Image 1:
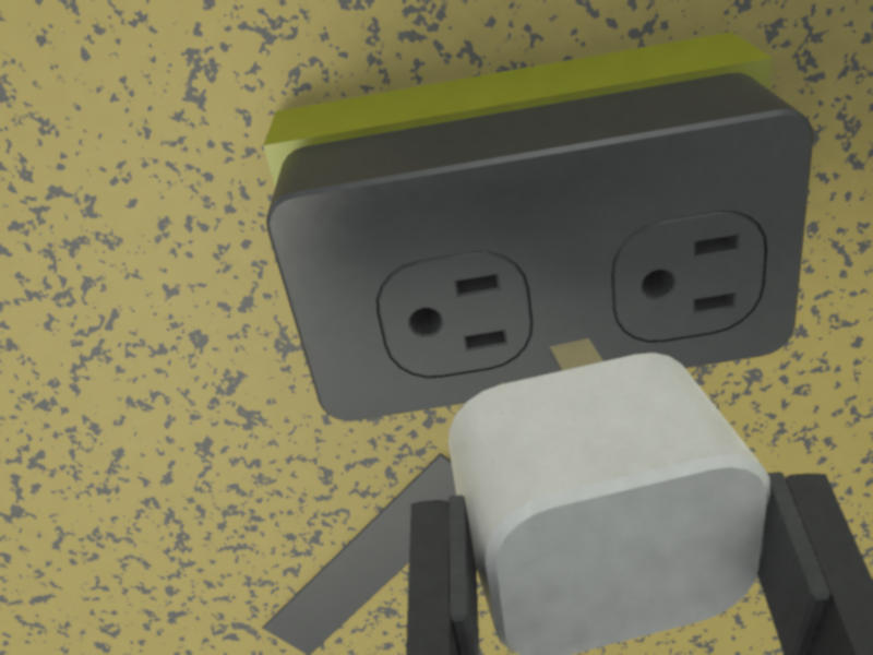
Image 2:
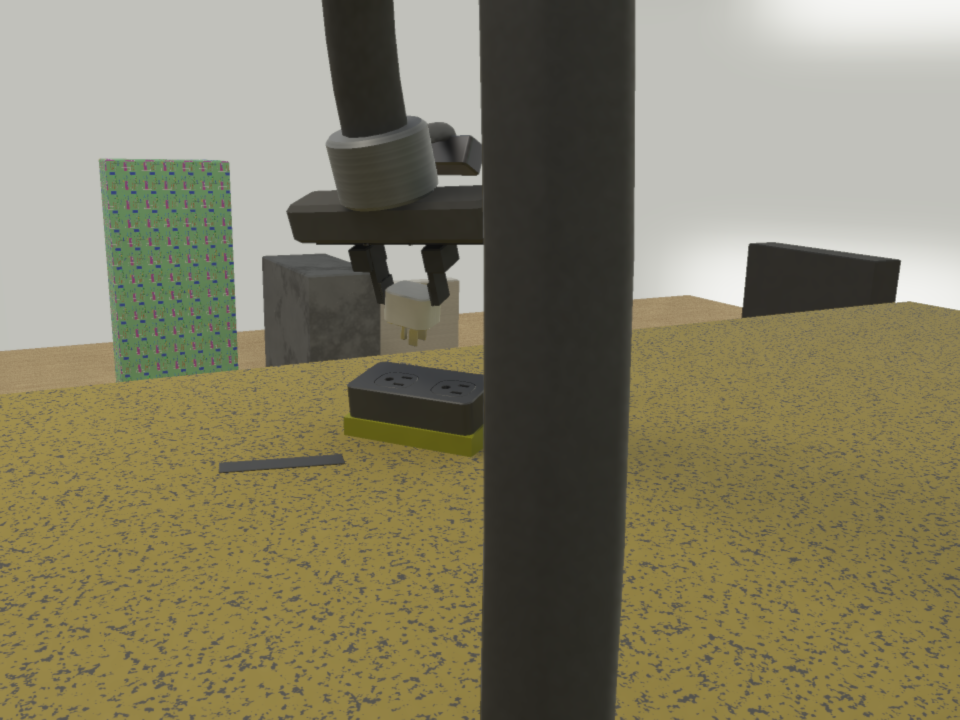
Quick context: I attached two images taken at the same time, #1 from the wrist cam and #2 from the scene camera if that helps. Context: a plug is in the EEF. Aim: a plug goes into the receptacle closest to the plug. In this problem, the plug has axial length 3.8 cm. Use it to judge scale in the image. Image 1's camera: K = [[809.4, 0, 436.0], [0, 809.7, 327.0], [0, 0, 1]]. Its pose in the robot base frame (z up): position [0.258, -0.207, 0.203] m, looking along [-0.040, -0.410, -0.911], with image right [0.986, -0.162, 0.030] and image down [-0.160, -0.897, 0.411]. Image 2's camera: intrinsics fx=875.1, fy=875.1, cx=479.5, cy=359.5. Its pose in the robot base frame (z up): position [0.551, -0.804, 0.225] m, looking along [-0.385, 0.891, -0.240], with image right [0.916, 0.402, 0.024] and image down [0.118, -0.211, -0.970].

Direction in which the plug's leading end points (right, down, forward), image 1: [-0.19, -0.52, 0.83]

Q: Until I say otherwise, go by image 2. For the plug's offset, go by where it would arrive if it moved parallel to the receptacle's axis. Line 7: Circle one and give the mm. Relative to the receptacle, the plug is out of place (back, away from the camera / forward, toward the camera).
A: Forward, toward the camera, 2.5 mm
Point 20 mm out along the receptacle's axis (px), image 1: (464, 378)
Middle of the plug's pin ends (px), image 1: (539, 384)
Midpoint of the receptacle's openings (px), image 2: (396, 380)

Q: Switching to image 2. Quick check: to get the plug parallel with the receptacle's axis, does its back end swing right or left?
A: Left
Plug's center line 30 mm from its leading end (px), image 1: (607, 518)
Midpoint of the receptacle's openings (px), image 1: (455, 317)

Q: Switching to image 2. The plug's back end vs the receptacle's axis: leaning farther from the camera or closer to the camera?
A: Closer
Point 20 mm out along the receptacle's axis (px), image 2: (394, 354)
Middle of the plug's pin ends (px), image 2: (410, 340)
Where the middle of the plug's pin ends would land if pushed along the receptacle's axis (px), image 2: (413, 380)
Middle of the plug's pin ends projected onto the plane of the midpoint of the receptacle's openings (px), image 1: (514, 290)
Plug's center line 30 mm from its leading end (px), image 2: (413, 301)
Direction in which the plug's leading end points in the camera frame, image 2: [-0.09, 0.90, 0.42]
